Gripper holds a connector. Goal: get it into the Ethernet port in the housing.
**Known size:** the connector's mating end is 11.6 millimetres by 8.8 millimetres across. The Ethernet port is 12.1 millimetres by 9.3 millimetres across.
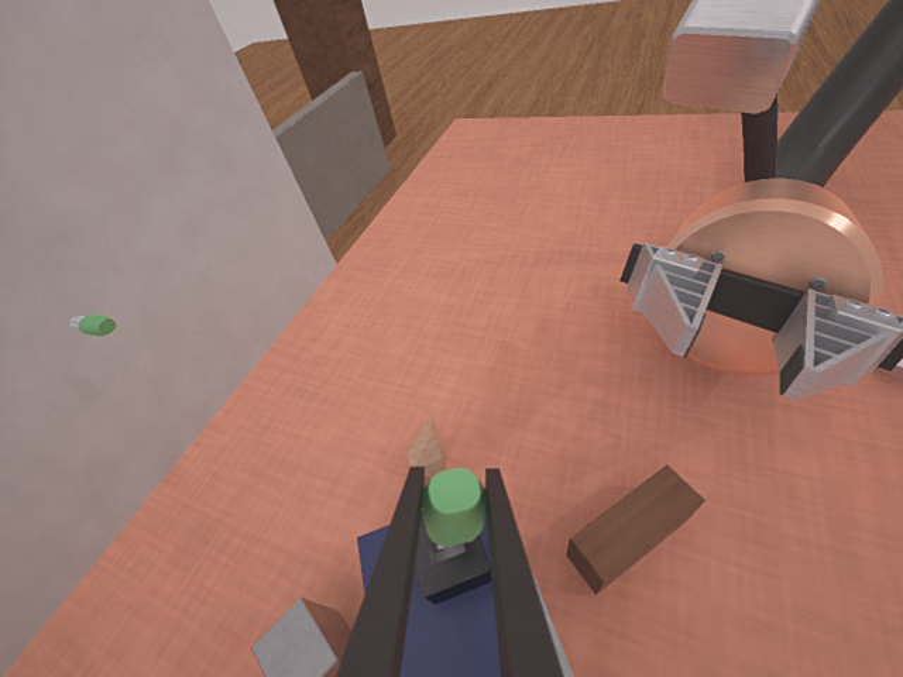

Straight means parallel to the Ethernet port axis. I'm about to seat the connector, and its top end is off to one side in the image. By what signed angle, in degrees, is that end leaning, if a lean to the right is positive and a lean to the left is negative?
10°

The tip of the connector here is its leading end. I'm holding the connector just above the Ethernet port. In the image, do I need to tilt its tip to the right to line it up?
Yes

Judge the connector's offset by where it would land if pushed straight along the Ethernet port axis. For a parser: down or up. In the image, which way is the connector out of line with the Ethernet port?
up

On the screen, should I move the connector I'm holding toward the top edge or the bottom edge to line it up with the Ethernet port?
bottom

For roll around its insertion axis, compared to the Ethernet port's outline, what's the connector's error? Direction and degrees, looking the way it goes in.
Clockwise 4°

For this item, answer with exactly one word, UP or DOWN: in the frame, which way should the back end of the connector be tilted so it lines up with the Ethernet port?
DOWN

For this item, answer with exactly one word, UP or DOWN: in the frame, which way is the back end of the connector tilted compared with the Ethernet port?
UP

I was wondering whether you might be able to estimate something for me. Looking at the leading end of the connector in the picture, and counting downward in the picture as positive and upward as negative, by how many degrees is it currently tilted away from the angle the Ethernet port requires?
+2°

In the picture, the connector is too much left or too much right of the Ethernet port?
Too much right
